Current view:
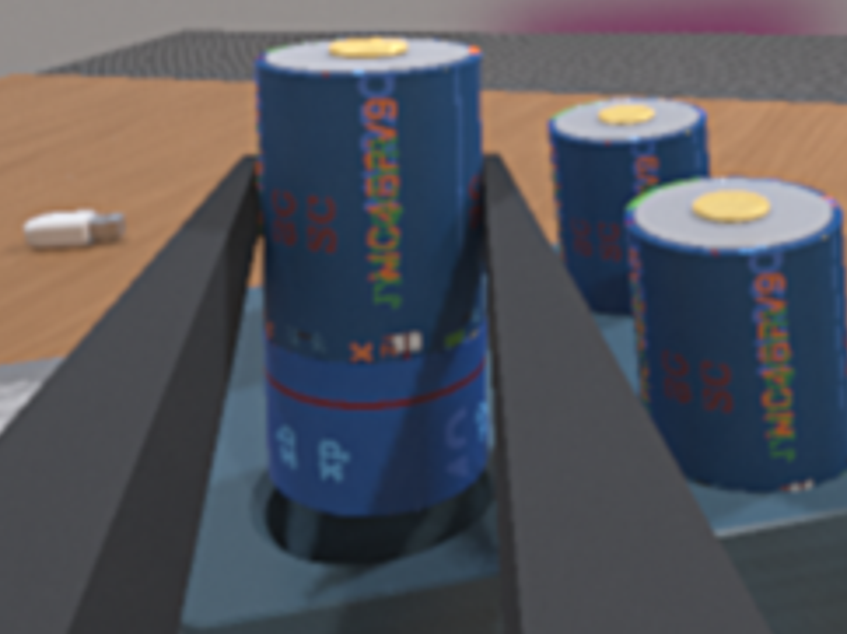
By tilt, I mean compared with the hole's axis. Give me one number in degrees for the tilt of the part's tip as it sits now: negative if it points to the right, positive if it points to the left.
+4.8°
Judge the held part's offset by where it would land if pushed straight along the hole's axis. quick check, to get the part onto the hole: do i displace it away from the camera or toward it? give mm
away from the camera, 2 mm
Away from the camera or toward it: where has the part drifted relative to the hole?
Toward it
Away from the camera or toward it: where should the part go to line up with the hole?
Away from it
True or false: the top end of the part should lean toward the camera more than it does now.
True
